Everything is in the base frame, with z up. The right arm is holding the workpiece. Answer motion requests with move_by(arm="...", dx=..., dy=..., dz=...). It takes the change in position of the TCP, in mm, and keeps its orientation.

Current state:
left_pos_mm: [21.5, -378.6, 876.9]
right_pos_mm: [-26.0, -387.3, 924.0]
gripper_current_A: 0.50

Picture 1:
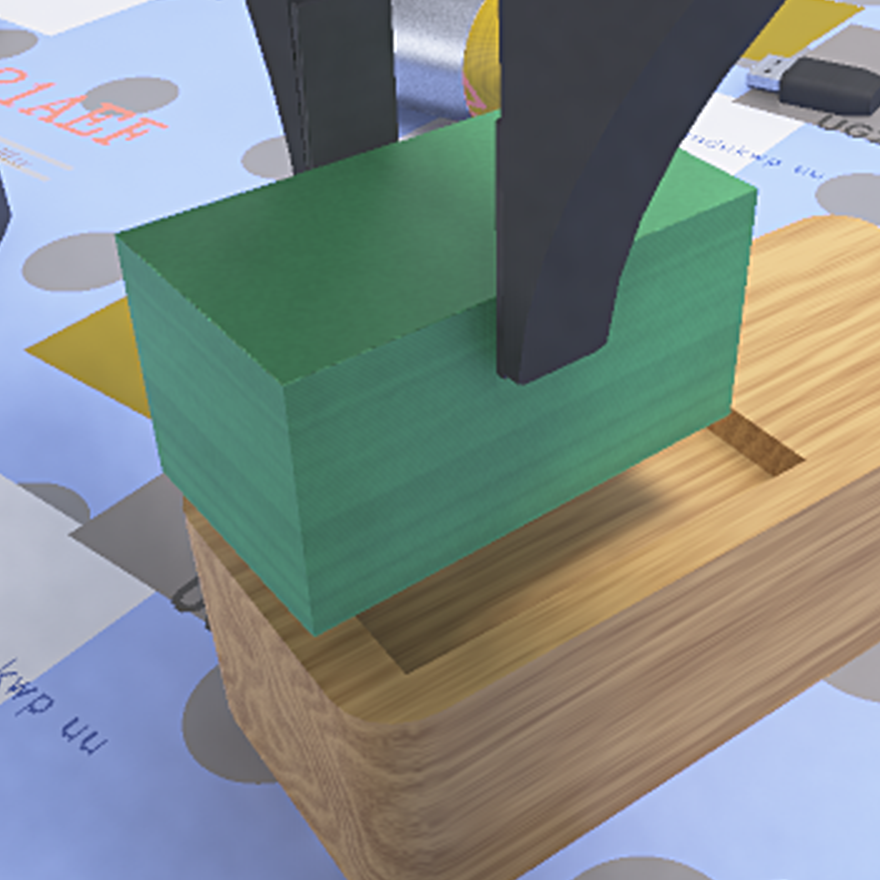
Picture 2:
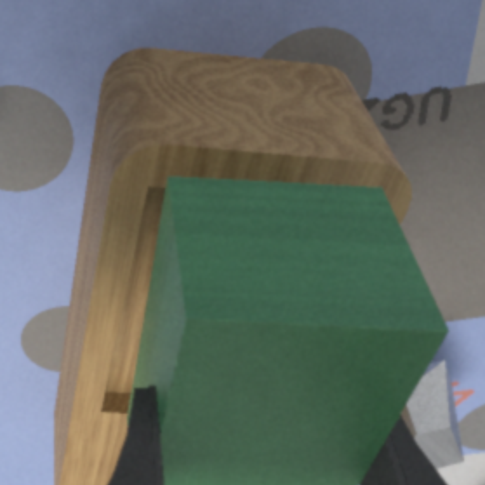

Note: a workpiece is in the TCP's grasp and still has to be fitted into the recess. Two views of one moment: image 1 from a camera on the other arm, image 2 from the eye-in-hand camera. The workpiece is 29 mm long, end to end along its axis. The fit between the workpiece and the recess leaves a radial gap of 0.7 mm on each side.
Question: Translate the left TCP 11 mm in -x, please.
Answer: move_by(arm="left", dx=-11.0, dy=0.0, dz=0.0)
